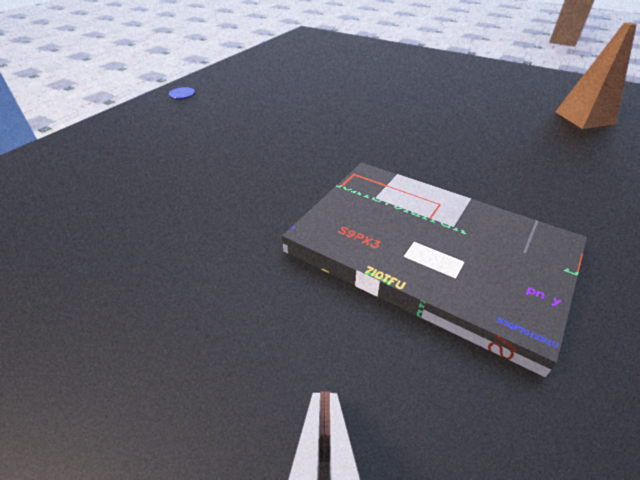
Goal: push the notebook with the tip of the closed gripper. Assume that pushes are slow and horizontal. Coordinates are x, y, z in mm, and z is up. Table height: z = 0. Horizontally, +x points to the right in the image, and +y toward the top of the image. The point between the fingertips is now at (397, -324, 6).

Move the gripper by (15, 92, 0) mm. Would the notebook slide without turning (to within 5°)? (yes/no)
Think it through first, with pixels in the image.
The push goes from (324, 403) to (349, 243).
In the image, it goes mostly up.
The center of mass is at (431, 244).
The push's line passes left of the center of mass.
Pushing up, left of the center of mass, turns it clockwise.
Answer: no
